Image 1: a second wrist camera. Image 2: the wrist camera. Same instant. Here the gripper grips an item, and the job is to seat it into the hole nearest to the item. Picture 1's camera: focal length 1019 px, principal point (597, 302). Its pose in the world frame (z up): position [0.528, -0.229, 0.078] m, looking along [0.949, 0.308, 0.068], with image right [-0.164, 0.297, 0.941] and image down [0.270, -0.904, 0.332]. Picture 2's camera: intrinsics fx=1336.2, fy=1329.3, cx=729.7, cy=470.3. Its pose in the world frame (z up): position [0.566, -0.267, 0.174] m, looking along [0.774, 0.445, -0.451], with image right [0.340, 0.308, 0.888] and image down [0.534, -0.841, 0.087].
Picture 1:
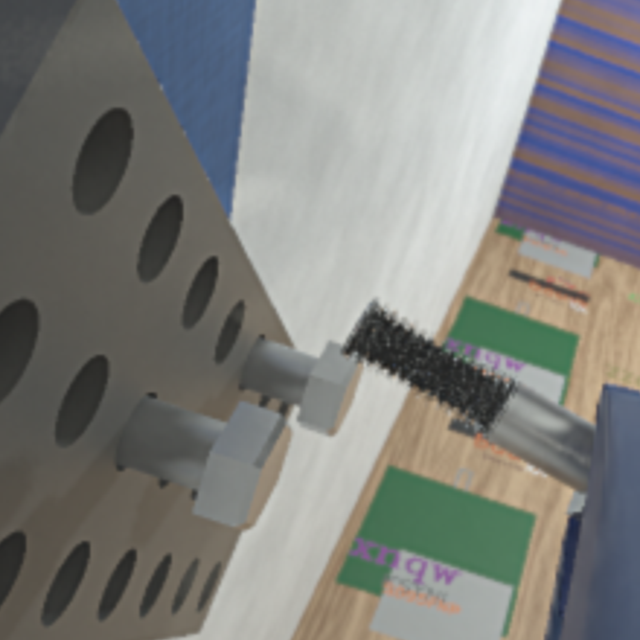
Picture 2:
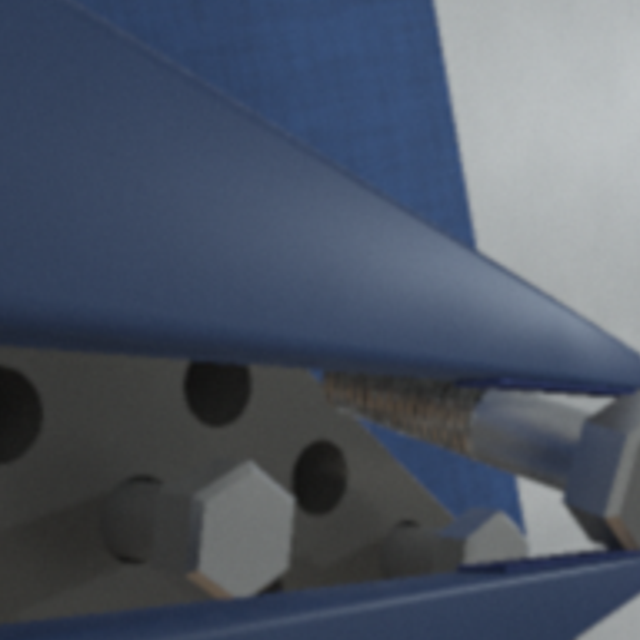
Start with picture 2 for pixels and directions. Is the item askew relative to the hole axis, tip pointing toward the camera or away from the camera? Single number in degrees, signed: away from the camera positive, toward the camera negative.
0
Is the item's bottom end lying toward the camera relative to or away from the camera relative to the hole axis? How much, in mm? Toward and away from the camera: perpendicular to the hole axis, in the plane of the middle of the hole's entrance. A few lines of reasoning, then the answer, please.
Picture 2: tip at (349, 372), hole at (218, 385)
Picture 1: tip at (357, 326), hole at (200, 293)
Let g be the gap along the axis, d the offset away from picture 2's camera, and s the offset downward in picture 2
s ≈ -2.9 mm
In picture 2 it looks 15.0 mm out along the axis: 0.67 g + 0.74 d + 0.01 s = 15.0
In picture 1 it looks 21.1 mm out along the axis: 0.96 g + 0.26 d + 0.1 s = 21.1
Solving: g = 22.2 mm, d = 0.2 mm
So: Away, 0.2 mm
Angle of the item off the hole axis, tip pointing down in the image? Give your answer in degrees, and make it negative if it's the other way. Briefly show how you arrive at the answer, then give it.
Tip at (349, 372)
30 mm back along its center line: (540, 439)
If it were straight, that would be at (549, 386)
The difference has a component of 53.3 px down in the image
At about 8.73 px/mm, that's 53.3 / 8.73 = 6.1 mm
Its rear end leans asin(6.1 / 30) = 12° that way, so its tip points up in the image
So: -12
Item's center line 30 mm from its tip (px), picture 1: (538, 431)
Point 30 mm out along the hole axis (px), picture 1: (403, 362)
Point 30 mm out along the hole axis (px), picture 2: (395, 399)
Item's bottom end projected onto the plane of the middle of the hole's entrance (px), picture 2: (221, 363)
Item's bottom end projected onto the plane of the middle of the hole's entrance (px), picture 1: (206, 273)
